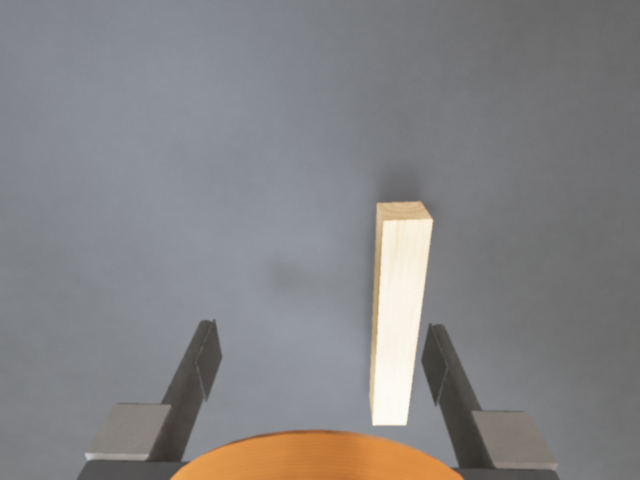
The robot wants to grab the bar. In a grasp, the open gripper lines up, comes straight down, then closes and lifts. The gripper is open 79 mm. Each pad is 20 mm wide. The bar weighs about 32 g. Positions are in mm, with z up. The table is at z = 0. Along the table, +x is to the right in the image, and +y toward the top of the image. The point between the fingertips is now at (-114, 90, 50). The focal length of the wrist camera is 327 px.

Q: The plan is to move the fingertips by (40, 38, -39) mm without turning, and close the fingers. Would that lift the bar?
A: Yes
